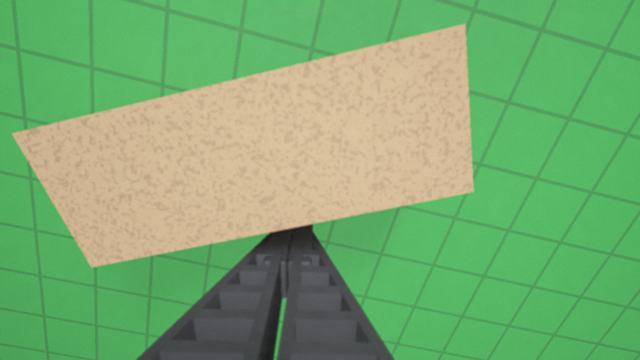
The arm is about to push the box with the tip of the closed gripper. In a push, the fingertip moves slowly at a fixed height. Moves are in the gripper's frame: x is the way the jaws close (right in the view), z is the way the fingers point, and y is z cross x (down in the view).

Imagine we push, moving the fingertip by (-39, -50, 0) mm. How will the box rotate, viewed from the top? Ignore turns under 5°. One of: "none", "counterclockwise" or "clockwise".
clockwise

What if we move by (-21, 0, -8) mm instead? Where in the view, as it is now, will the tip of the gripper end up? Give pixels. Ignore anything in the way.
(239, 247)

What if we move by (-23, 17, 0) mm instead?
(242, 270)

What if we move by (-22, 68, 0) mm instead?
(252, 355)
